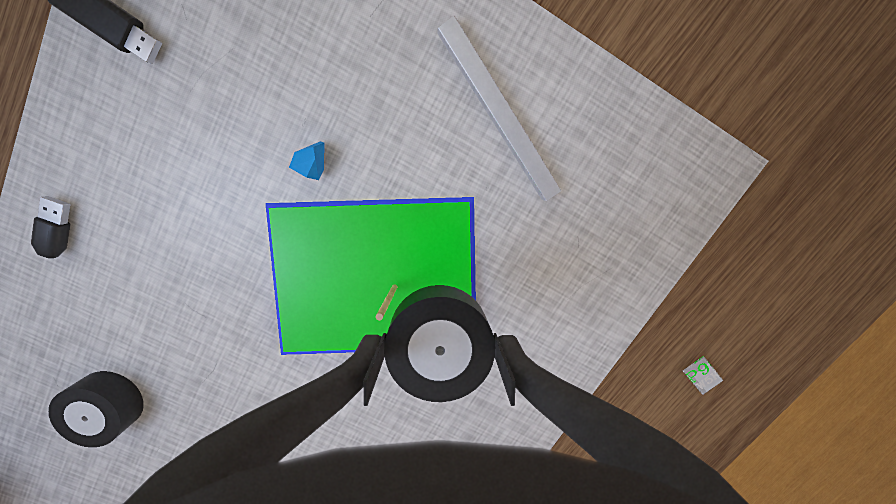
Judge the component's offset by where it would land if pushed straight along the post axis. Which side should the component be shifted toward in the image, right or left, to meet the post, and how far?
Left, 26.4 mm

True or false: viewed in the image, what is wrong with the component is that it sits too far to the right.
True
